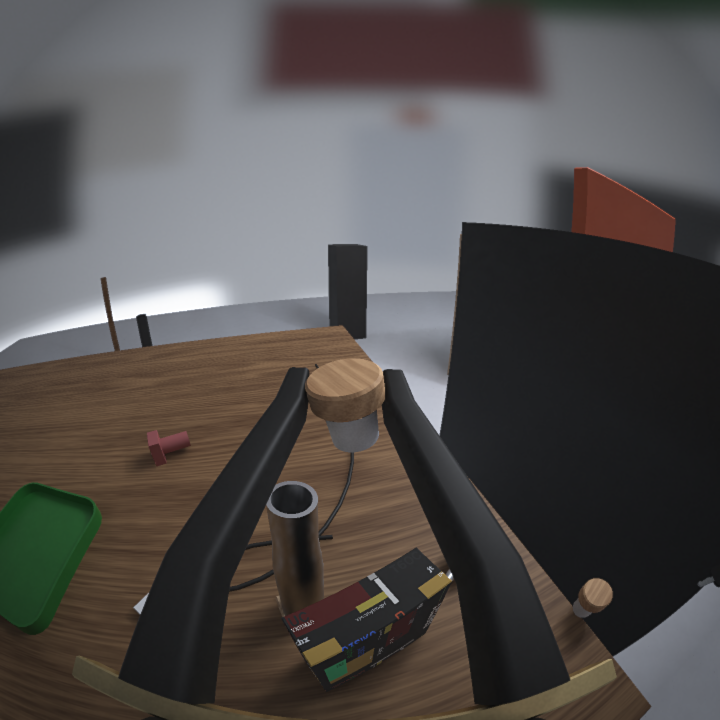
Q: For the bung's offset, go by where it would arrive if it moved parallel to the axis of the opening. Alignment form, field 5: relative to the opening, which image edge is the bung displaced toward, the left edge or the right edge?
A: Right edge
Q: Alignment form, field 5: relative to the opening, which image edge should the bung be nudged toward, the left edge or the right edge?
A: Left edge
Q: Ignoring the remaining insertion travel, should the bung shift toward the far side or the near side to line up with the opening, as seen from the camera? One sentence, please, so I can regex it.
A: It should shift toward the far side.
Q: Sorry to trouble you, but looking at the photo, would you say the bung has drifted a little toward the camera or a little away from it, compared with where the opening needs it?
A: toward
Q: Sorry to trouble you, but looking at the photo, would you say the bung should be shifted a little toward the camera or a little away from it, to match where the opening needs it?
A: away
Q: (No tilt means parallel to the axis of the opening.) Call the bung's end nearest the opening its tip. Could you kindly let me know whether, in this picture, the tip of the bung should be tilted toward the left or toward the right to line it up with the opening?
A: The tip should be tilted toward the left.
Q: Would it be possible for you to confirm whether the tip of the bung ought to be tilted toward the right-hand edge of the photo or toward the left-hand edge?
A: It ought to be tilted toward the left-hand edge.
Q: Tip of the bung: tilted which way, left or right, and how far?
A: 13° to the right
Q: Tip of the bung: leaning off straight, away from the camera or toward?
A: Away
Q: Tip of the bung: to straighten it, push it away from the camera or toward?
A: Toward
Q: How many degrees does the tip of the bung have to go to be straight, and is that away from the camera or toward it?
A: 4°, toward the camera
